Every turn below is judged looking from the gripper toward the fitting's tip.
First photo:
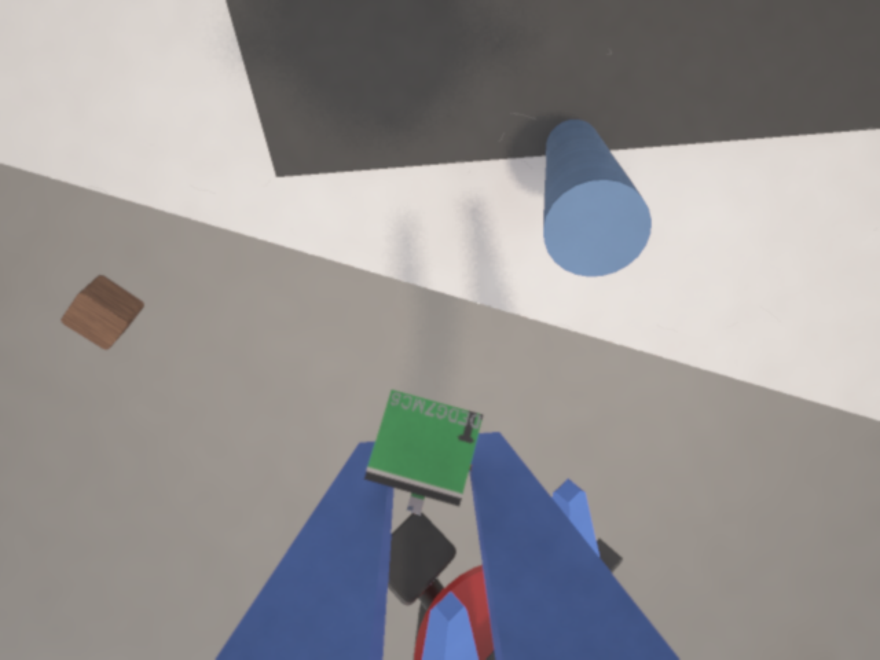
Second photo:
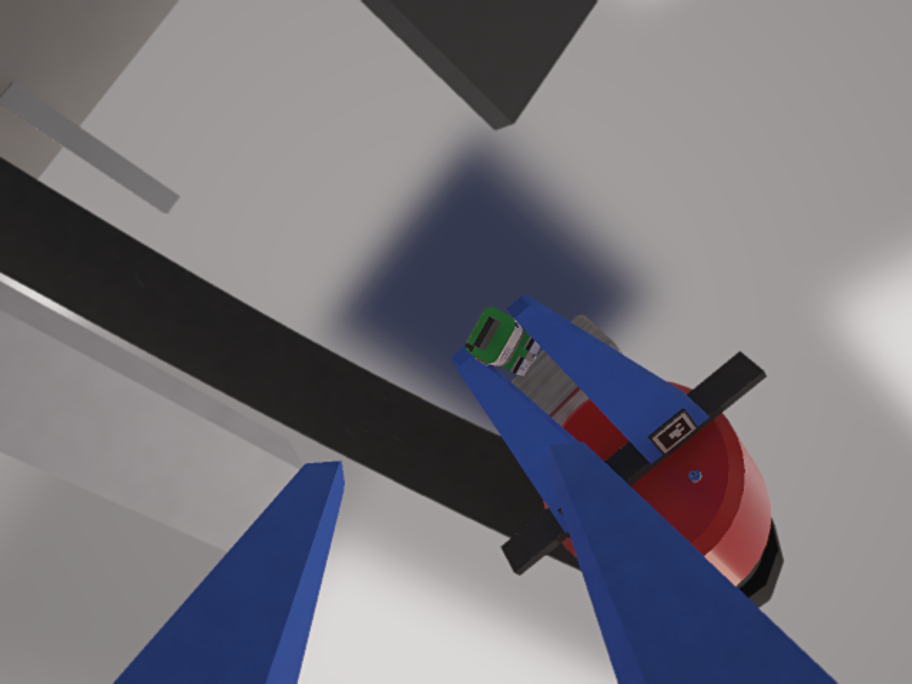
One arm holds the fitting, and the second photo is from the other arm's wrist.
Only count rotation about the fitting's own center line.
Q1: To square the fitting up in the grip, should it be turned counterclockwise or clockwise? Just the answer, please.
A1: Counterclockwise
